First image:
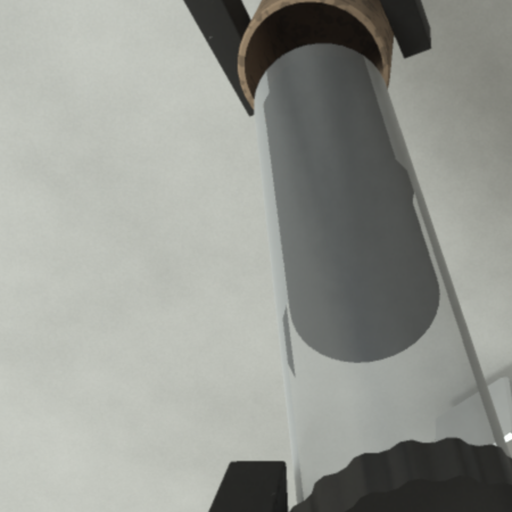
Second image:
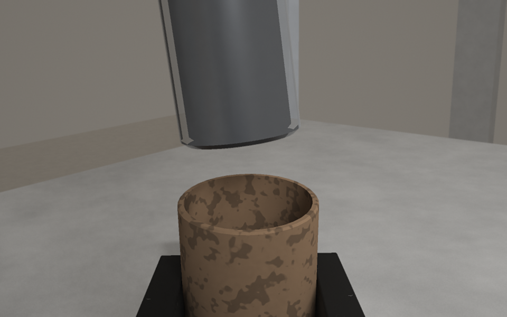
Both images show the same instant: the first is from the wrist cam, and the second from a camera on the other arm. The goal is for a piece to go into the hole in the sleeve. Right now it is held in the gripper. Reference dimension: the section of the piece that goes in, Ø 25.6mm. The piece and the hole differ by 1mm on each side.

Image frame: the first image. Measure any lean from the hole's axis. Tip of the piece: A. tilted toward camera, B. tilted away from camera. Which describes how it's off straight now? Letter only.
A
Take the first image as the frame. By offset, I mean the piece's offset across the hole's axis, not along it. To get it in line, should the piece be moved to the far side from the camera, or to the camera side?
To the camera side, 1.9 mm.
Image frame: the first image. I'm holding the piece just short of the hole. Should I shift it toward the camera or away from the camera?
I should shift it toward the camera.
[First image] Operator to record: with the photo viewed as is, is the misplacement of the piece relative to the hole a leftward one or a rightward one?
Rightward
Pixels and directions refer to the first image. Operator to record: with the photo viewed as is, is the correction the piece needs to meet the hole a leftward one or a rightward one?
Leftward
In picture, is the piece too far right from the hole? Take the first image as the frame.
Yes
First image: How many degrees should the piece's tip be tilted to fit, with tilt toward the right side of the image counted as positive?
11.1°
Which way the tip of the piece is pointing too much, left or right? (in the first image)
It points too much to the left.
